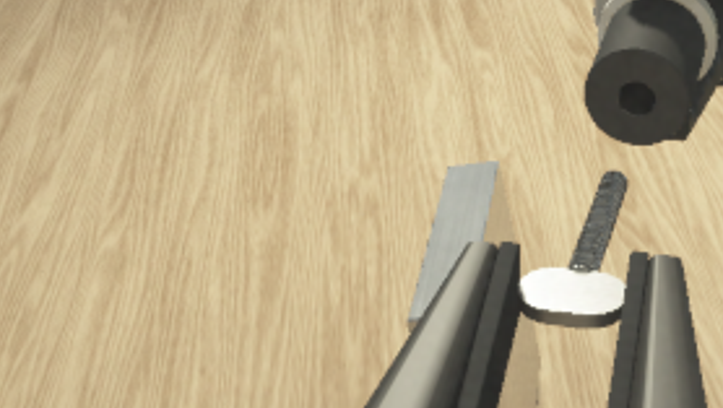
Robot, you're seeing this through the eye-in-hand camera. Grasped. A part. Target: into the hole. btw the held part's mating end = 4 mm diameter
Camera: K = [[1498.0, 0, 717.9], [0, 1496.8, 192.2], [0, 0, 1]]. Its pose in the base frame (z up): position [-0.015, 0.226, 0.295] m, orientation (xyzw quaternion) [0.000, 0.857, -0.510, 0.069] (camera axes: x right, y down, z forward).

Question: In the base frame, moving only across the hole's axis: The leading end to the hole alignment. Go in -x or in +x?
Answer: -x

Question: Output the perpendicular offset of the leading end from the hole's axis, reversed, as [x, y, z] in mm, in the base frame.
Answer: [-4.2, 0.3, 10.8]

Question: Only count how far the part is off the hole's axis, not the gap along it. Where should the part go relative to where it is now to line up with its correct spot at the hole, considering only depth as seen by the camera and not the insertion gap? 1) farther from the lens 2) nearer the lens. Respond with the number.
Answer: 2

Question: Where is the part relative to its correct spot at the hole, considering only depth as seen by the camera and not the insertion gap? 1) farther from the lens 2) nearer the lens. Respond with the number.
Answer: 1

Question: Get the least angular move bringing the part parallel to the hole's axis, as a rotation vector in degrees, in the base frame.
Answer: [-1, 0, 0]

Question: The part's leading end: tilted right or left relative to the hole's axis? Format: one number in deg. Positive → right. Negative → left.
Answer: +1

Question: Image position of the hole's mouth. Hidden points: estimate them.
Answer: (636, 99)

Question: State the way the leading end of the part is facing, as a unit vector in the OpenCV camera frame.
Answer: [0.11, -0.48, 0.87]

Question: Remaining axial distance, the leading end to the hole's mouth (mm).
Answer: 4 mm

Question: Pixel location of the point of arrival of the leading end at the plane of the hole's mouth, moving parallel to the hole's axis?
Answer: (619, 169)

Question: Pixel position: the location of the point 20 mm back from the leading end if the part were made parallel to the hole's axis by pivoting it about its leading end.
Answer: (589, 258)

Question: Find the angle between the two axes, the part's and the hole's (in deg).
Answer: 1

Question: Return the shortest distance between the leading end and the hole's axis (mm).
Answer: 12
